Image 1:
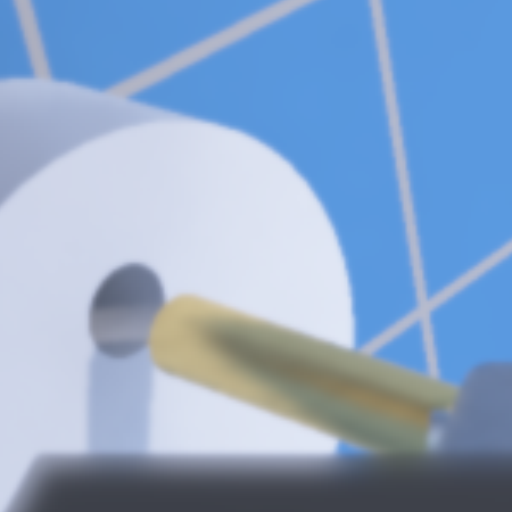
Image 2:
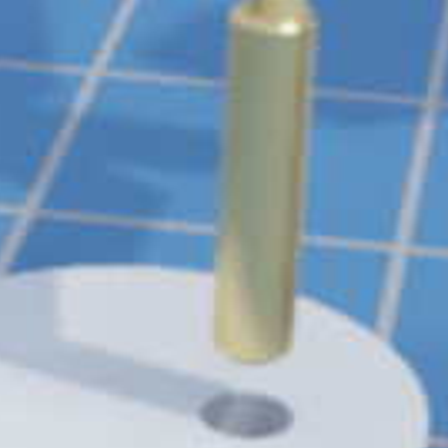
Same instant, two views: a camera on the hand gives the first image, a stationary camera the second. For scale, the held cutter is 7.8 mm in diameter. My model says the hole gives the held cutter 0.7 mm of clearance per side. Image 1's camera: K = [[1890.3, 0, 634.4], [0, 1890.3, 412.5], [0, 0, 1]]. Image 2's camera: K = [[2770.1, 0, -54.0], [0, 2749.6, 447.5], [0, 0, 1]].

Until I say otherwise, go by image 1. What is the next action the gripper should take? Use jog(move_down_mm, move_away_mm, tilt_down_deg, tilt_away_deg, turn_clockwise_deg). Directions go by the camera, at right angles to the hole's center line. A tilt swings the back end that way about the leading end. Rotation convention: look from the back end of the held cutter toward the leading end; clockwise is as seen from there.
jog(-0.3, 0.4, 0, 0, 0)
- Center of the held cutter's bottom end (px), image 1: [175, 332]
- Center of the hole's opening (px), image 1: [127, 310]
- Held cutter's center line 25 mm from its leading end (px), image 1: [380, 407]
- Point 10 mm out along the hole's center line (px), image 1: [202, 338]
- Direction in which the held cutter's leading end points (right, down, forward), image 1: [-0.82, -0.28, 0.50]
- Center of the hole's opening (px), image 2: [246, 415]
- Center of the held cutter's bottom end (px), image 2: [252, 349]
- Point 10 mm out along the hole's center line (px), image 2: [252, 324]
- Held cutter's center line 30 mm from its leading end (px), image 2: [270, 59]
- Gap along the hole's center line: 7.1 mm
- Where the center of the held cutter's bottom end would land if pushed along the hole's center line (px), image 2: [247, 413]
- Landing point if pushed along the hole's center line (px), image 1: [123, 312]
